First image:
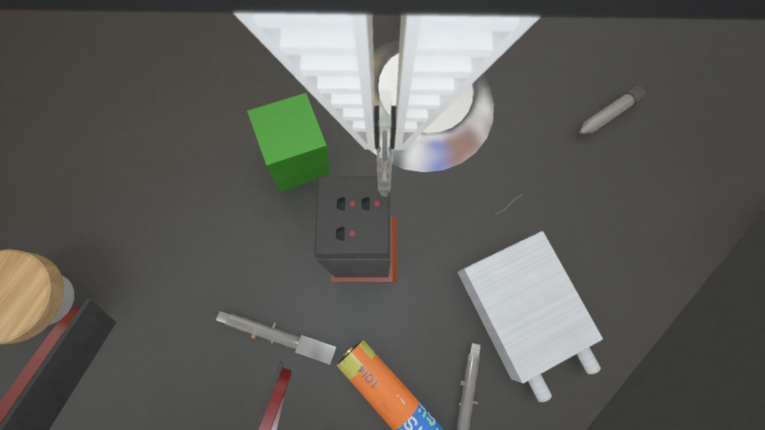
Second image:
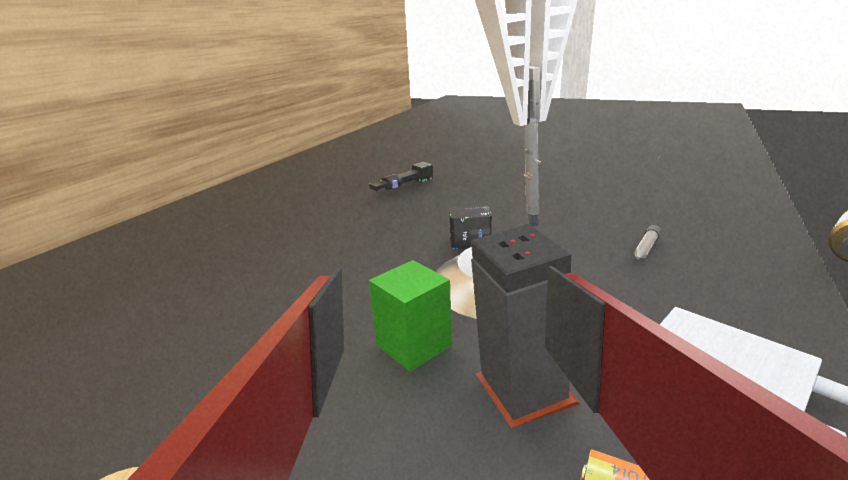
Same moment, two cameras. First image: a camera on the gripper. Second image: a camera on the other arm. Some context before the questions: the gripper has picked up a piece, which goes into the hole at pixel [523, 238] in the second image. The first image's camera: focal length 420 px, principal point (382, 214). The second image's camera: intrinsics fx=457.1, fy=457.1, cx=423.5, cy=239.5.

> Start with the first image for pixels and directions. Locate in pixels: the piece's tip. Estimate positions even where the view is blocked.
(384, 190)
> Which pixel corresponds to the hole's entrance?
(365, 203)
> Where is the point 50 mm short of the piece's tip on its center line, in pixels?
(384, 133)
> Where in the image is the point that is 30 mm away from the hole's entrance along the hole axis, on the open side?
(361, 177)
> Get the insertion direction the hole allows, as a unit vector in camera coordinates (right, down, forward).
[0.00, 0.24, 0.97]
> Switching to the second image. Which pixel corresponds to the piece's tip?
(532, 224)
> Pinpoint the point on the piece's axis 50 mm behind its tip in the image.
(530, 105)
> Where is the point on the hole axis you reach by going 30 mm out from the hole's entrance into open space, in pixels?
(521, 170)
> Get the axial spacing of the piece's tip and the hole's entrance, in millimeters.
2.9 mm
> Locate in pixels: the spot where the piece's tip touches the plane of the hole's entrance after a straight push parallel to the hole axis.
(532, 230)
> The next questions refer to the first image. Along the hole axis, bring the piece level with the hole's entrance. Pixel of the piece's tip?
(384, 193)
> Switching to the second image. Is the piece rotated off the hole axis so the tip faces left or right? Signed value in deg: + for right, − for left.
0
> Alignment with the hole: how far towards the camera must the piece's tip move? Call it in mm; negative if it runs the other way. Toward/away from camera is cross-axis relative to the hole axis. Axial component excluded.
+7.3
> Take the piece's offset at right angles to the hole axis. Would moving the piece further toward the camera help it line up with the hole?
Yes
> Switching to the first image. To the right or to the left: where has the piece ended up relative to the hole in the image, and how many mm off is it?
To the right, 7.4 mm
